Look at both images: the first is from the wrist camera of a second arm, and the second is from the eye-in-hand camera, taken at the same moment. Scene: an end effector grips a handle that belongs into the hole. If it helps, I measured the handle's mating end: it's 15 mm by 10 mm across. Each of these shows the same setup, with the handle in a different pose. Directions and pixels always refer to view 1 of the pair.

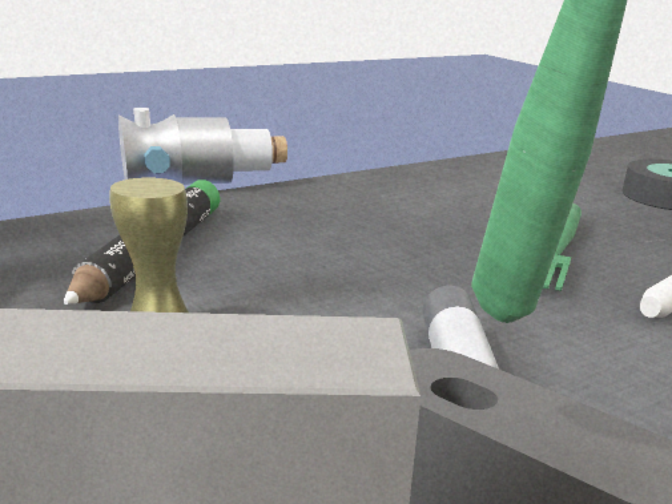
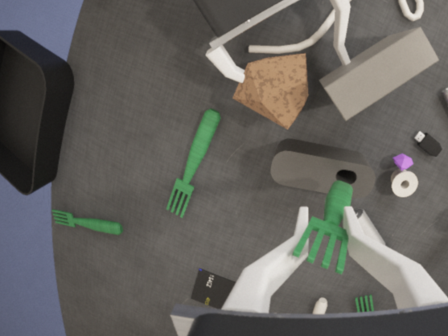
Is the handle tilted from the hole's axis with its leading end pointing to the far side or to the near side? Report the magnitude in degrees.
Far side, 13°

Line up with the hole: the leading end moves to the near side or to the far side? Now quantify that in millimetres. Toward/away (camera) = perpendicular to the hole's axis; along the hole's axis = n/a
Far side, 2.8 mm

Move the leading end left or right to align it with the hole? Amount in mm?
Left, 4.9 mm

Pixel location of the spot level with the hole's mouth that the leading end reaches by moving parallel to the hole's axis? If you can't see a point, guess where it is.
x=484, y=401

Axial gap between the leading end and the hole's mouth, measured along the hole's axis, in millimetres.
22.4 mm

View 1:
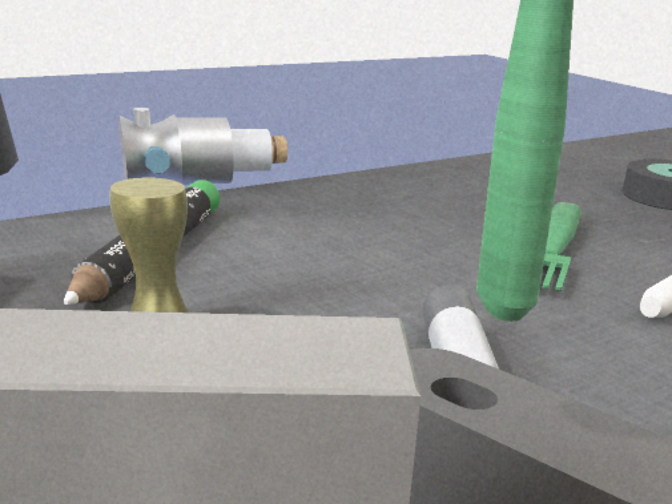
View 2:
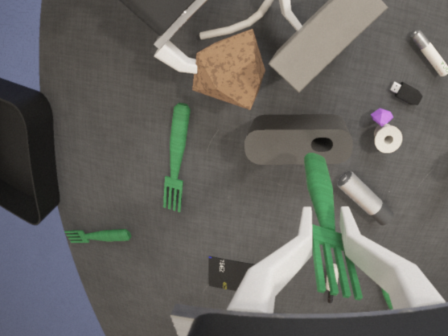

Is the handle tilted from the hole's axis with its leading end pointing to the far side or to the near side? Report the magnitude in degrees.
Near side, 2°

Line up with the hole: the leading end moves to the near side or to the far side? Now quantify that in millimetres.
Far side, 3.3 mm

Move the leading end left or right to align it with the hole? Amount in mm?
Left, 6.1 mm

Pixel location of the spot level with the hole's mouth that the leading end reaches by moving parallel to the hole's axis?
x=489, y=403

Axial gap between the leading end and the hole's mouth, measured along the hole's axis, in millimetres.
21.9 mm

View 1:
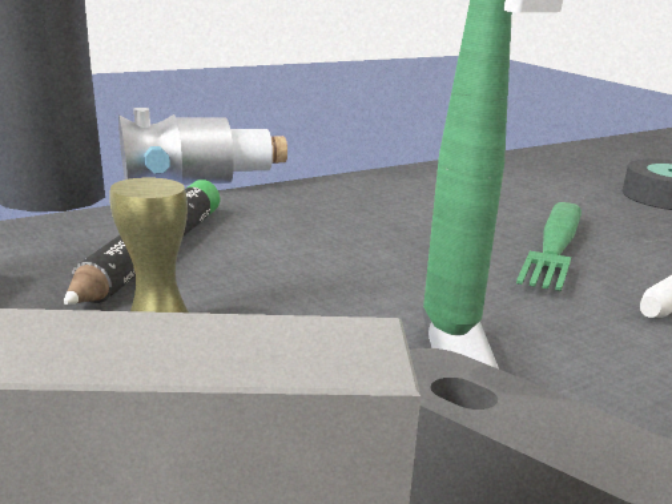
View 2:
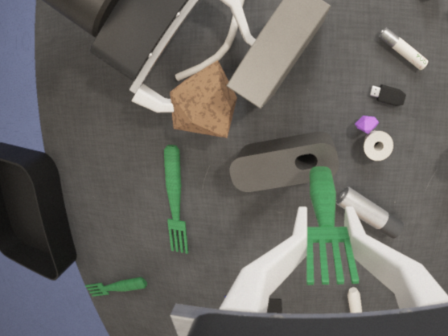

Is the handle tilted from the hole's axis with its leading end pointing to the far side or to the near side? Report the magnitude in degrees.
0°

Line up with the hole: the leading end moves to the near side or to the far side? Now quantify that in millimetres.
Near side, 8.8 mm

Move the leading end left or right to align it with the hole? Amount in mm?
Right, 5.0 mm

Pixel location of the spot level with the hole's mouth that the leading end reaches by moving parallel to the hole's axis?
x=444, y=373

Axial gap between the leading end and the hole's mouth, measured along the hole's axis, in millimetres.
11.9 mm

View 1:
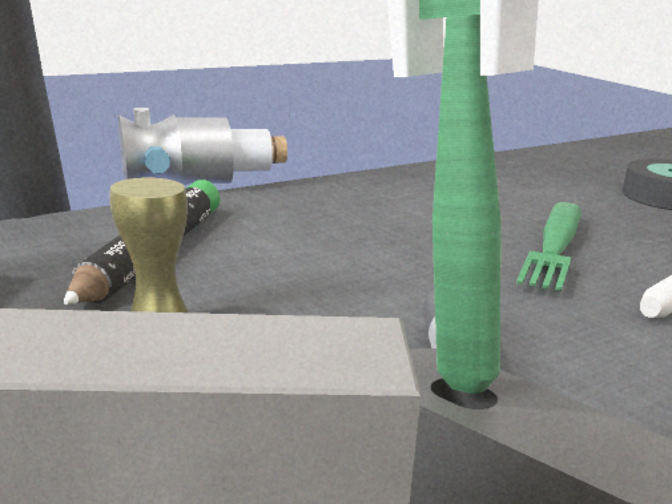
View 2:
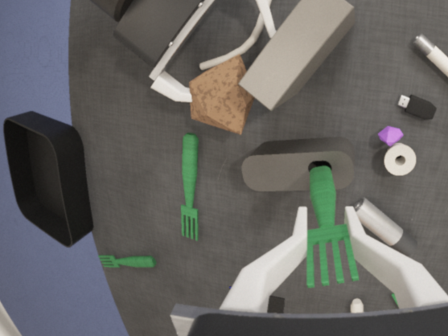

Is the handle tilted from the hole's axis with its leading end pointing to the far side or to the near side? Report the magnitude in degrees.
Near side, 5°

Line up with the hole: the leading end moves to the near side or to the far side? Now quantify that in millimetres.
Near side, 1.6 mm

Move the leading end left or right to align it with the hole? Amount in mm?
Left, 0.8 mm

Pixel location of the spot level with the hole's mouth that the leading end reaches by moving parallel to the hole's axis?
x=467, y=390

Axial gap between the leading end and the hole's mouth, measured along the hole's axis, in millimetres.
0.9 mm

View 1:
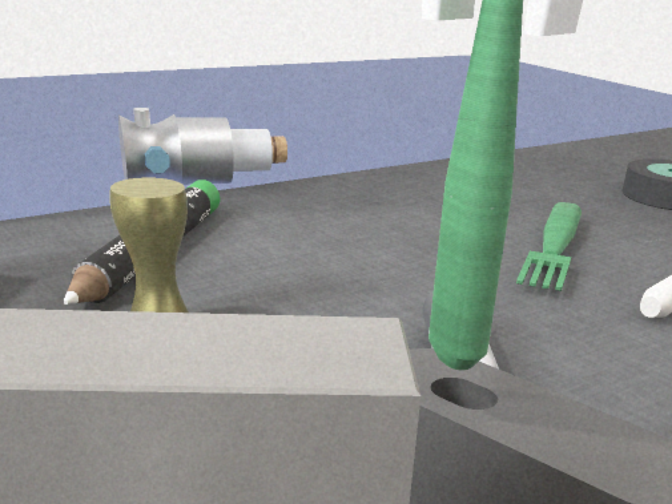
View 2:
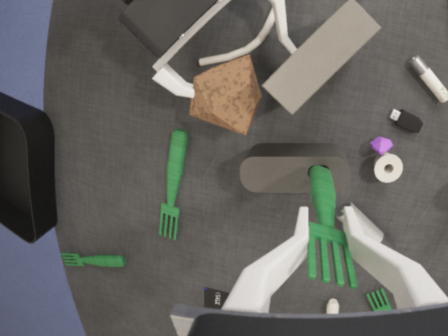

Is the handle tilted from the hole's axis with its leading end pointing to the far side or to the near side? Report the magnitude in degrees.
0°

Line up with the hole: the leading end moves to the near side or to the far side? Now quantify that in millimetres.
Far side, 3.6 mm

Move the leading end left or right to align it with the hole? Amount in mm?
Right, 2.9 mm

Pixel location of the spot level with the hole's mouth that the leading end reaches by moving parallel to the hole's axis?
x=450, y=399

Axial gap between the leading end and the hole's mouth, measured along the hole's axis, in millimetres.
9.6 mm
